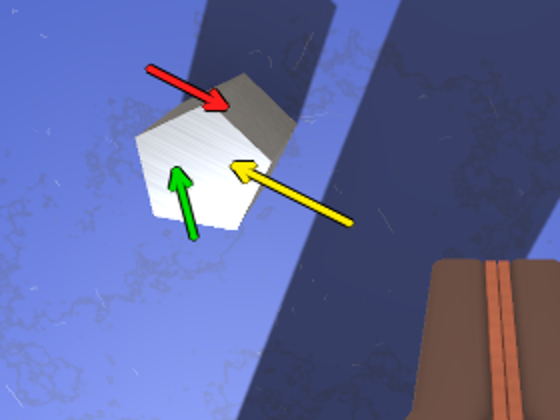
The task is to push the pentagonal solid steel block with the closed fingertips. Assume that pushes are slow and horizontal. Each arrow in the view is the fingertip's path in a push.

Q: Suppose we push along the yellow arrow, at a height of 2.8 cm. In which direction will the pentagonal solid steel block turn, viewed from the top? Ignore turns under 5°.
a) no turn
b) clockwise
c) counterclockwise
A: a

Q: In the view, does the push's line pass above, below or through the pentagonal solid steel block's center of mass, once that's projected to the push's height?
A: Through it

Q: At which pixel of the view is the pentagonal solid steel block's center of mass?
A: (220, 149)

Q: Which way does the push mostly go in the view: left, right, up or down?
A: left

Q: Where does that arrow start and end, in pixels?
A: From (350, 223) to (235, 165)
